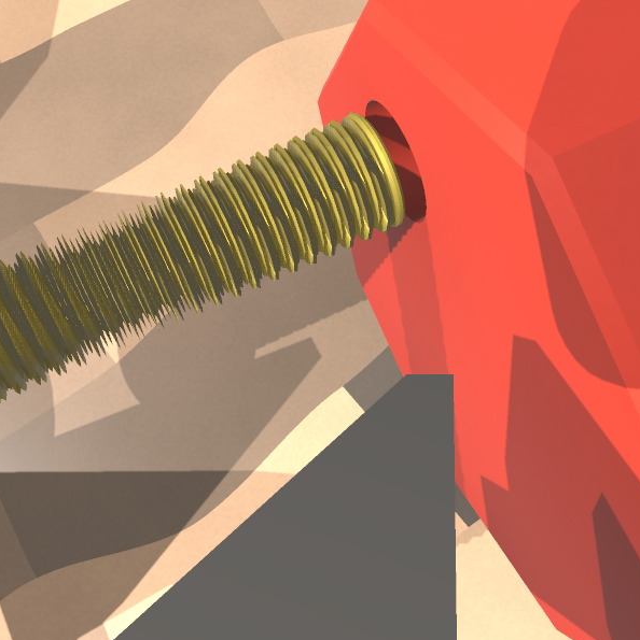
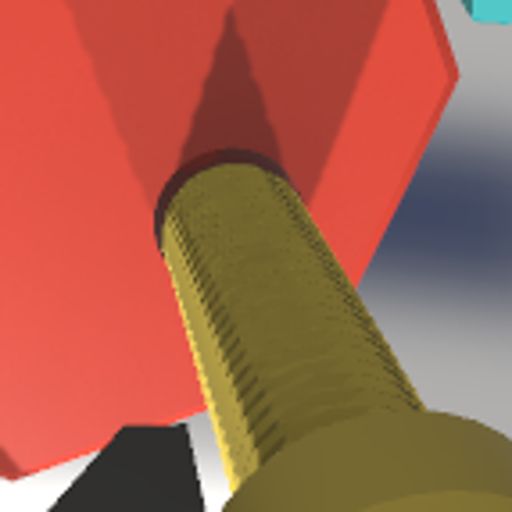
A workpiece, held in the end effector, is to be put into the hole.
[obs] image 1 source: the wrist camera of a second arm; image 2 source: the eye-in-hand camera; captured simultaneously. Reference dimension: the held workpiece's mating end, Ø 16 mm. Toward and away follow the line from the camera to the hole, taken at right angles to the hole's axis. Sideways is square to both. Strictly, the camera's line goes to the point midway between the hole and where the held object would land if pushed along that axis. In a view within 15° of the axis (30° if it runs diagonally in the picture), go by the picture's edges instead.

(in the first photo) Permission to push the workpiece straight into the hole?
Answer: Yes. It's lined up and straight, so guide it straight in.
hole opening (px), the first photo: (395, 162)
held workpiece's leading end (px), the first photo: (378, 168)
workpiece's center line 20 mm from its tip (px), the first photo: (234, 230)
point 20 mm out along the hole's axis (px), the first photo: (252, 223)
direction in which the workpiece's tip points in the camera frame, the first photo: [0.90, -0.41, 0.18]
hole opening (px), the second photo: (229, 221)
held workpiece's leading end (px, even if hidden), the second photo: (233, 230)
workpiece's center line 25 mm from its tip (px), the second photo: (273, 320)
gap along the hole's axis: 2.4 mm
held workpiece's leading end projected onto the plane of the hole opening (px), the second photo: (229, 223)
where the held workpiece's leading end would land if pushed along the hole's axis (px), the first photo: (394, 161)
